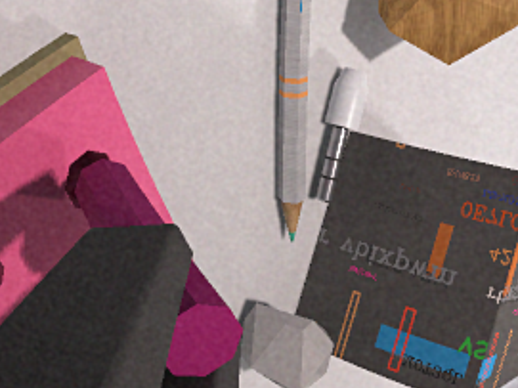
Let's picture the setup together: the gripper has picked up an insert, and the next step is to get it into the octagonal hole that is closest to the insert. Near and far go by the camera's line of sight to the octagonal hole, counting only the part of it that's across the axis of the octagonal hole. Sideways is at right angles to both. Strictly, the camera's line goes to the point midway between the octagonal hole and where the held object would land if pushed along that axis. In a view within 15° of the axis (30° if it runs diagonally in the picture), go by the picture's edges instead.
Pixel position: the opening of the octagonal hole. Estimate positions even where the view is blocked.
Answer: (91,180)
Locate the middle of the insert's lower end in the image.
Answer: (104,187)
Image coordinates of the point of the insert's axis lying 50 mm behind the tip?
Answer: (185,319)
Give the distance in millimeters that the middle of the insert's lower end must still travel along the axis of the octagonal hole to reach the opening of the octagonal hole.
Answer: 5.3 mm
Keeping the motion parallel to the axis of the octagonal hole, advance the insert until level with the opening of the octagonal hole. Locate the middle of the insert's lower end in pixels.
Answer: (91,180)
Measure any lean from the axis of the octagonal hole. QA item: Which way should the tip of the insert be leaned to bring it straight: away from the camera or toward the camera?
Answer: The tip should be leaned 17° toward the camera.
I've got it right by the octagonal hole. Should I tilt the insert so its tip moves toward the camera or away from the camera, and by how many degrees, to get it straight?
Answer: Tip toward the camera, 17°
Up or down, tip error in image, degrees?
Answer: Up 15°
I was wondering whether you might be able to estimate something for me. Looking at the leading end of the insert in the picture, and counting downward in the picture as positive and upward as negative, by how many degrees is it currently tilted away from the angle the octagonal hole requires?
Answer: -15°
